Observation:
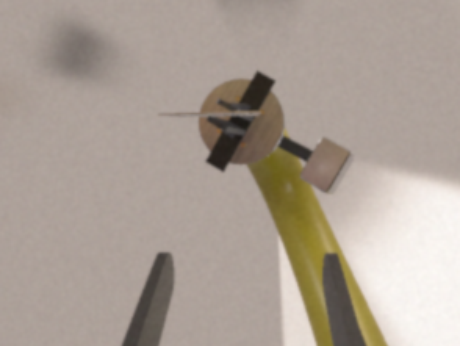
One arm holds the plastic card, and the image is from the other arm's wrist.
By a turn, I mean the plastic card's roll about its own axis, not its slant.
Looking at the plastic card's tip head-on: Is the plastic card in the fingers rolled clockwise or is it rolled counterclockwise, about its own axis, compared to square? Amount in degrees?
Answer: Counterclockwise, 31°
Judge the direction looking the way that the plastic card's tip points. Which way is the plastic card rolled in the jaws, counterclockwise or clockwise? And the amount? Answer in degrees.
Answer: Clockwise, 31°
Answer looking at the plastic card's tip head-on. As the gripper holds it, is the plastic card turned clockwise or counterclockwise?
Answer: Counterclockwise
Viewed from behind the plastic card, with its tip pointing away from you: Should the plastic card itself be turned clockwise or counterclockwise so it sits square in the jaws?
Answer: Counterclockwise
